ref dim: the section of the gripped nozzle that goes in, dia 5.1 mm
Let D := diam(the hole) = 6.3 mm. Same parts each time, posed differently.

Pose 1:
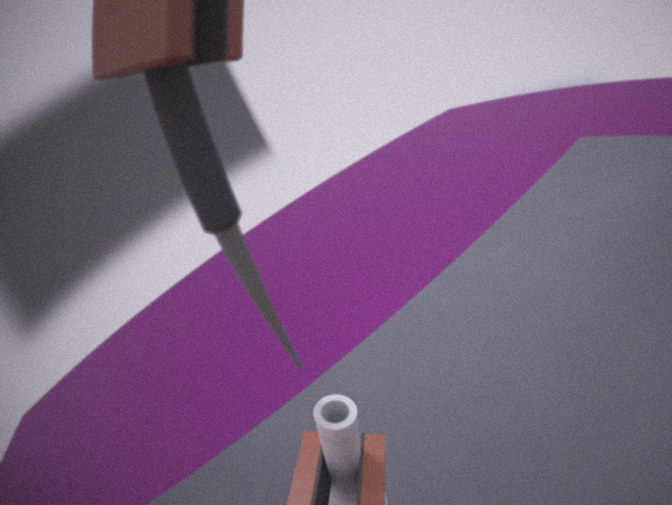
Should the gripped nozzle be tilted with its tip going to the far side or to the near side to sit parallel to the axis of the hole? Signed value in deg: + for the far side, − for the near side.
10

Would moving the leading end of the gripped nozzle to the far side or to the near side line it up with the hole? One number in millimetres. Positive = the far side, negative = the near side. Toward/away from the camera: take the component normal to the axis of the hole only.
-7.9

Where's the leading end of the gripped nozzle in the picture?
(301,367)

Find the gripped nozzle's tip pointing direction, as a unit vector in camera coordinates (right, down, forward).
[0.30, 0.88, 0.37]

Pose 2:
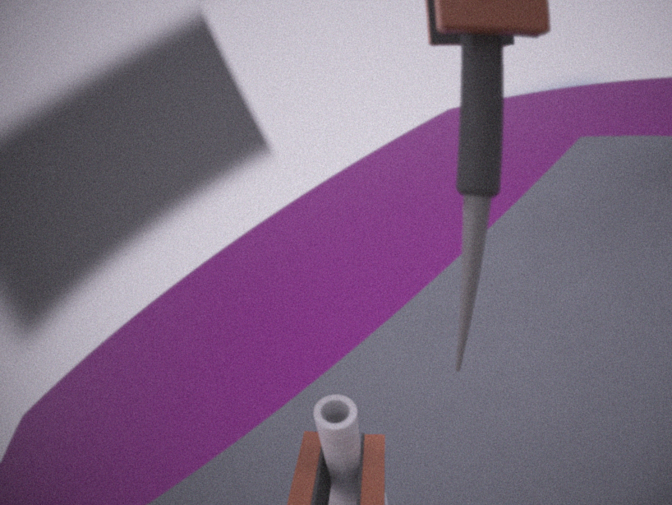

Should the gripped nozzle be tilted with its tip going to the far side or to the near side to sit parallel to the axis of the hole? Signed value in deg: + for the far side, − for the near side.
19

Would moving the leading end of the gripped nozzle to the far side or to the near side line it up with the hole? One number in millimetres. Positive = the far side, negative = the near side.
-3.7

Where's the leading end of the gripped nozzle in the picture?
(457,370)

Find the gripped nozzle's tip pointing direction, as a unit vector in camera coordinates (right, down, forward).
[-0.06, 0.99, 0.14]

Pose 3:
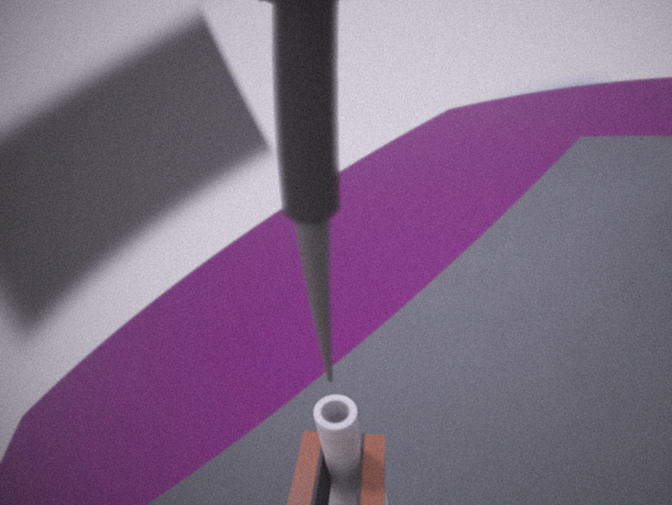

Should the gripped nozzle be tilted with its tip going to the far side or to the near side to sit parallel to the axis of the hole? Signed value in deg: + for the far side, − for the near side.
0

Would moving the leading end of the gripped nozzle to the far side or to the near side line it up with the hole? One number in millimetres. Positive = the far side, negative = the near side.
0.0

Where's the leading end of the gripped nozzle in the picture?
(330,380)

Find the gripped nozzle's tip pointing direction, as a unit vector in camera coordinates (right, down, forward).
[-0.02, 0.89, 0.45]

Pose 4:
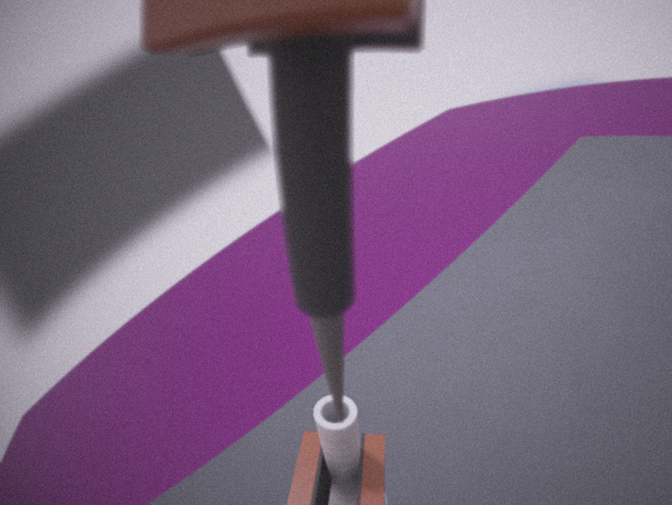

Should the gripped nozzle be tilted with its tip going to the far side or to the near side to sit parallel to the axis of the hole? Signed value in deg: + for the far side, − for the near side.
-6

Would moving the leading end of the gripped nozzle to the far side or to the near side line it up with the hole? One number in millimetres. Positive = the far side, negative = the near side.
4.0

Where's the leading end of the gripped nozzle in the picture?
(341,421)

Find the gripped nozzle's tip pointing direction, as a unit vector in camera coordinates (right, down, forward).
[-0.03, 0.84, 0.54]

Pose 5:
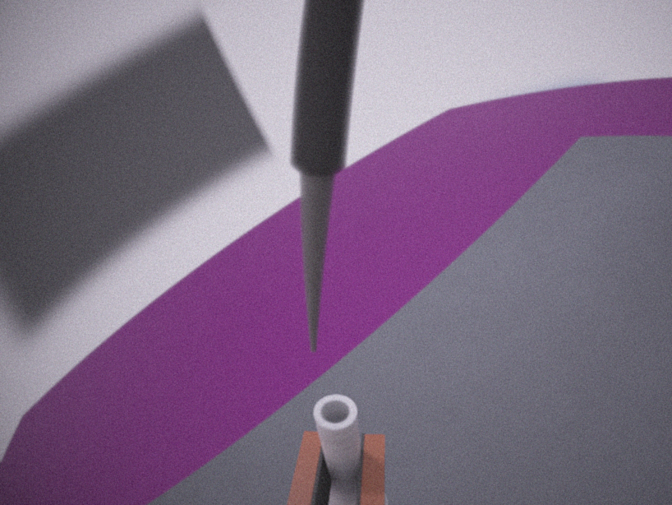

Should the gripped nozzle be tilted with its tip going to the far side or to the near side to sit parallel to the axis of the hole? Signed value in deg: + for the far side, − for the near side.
1

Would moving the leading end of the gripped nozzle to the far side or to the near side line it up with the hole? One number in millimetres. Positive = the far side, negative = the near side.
-3.2

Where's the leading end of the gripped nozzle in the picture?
(313,350)

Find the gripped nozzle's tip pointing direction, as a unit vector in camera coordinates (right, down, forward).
[-0.12, 0.90, 0.41]

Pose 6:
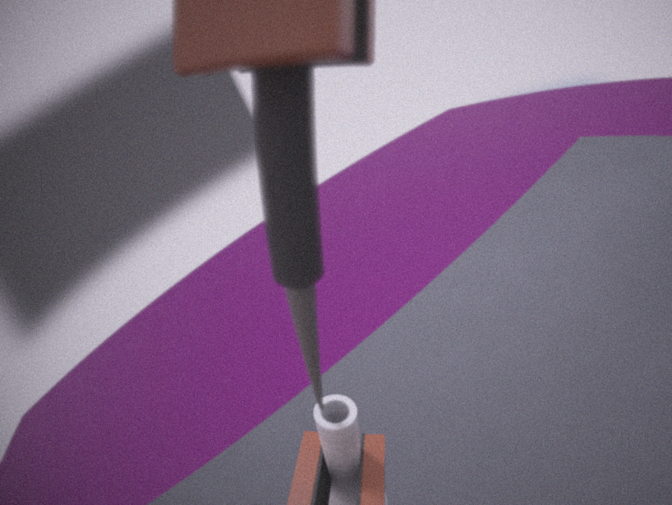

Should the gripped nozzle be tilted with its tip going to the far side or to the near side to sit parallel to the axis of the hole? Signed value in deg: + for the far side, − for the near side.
0

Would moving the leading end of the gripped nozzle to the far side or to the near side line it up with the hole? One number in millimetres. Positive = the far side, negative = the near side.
-1.0

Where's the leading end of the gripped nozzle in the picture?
(321,408)

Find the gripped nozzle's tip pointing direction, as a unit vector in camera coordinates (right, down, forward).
[-0.02, 0.89, 0.45]

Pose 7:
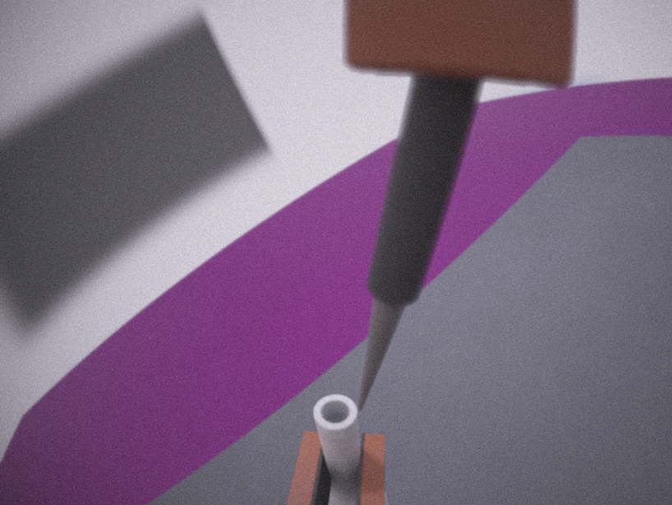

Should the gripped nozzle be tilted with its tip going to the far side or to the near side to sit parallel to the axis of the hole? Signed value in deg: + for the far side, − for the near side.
-6

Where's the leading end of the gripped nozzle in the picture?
(359,408)

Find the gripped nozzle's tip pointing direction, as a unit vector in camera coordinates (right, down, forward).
[-0.20, 0.84, 0.51]

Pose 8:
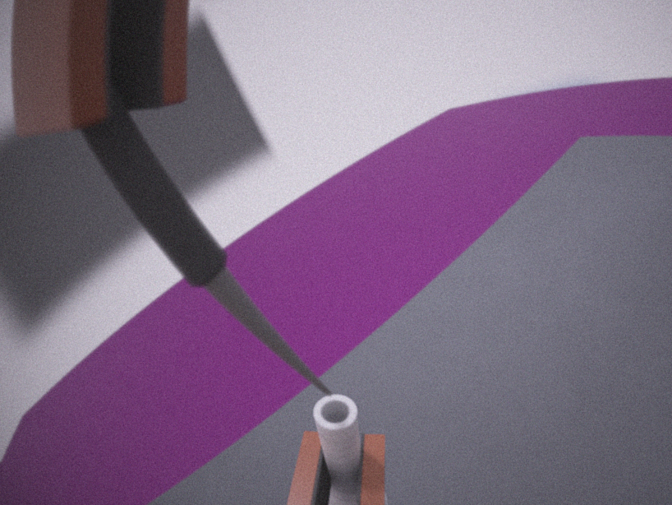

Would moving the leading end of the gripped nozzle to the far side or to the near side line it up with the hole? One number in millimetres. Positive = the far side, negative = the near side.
-0.3

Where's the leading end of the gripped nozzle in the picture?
(330,394)

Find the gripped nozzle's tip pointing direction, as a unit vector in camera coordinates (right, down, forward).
[0.48, 0.76, 0.43]
